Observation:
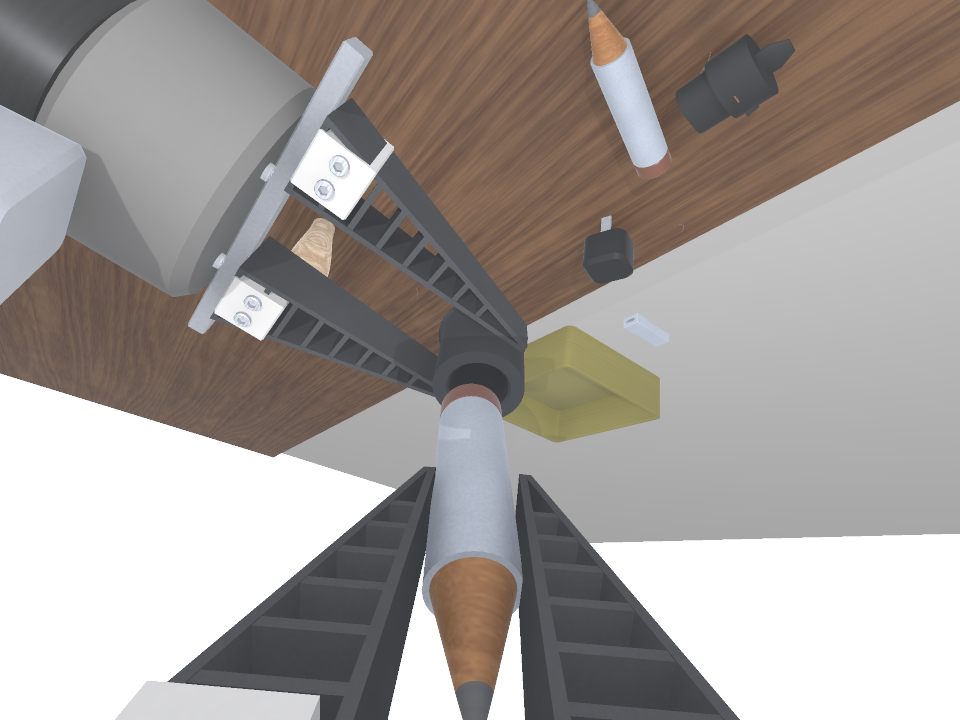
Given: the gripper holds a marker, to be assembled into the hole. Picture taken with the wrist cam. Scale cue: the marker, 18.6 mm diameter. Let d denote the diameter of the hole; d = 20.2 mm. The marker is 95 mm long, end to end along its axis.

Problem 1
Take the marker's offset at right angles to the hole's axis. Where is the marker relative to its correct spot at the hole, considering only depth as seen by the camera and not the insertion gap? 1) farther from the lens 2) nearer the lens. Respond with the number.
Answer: 2

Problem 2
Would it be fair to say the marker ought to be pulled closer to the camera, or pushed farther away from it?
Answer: pushed

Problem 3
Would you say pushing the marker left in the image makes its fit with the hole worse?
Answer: Yes

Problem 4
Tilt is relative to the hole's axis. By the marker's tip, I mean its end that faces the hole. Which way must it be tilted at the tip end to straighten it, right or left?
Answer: right

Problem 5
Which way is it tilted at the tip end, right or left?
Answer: left

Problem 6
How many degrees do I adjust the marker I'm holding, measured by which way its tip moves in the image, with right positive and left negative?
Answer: 3°

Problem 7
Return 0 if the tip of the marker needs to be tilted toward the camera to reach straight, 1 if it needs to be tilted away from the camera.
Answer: 0

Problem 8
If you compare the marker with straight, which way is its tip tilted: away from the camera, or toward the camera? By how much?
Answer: Away from the camera, 16 degrees

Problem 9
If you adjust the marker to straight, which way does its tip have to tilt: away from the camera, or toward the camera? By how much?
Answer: Toward the camera, 16 degrees
